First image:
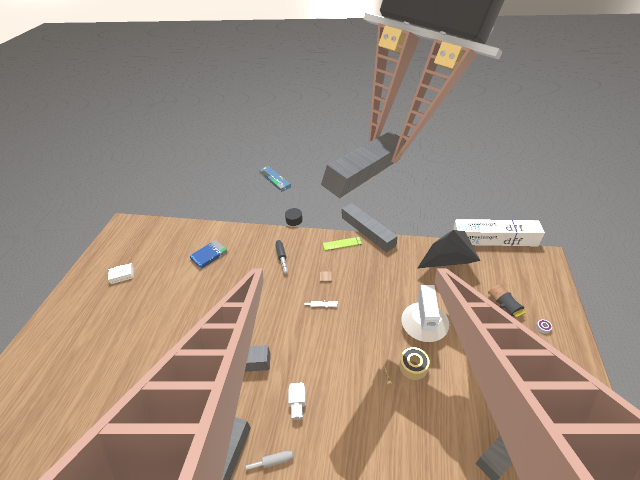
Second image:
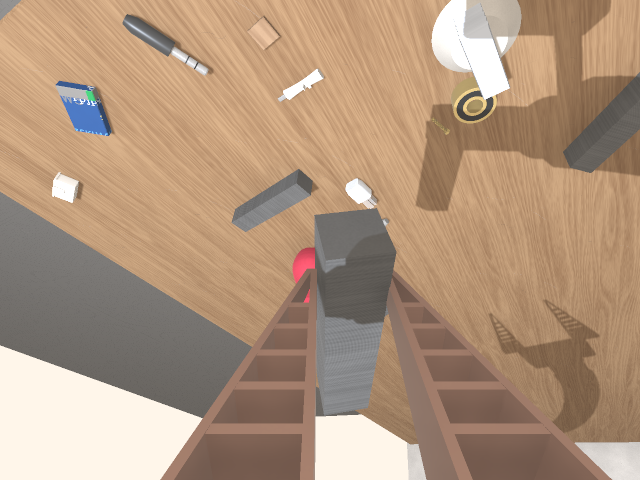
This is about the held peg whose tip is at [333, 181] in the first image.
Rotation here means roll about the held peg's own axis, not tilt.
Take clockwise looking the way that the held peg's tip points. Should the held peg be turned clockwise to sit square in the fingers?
Yes

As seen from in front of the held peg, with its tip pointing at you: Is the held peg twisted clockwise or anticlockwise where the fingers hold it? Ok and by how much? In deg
Clockwise, 9.7 degrees

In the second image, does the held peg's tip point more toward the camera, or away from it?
Away

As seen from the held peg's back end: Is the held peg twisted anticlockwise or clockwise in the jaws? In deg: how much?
Anticlockwise, 9.7 degrees

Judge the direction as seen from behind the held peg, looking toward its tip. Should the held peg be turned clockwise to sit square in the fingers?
Yes
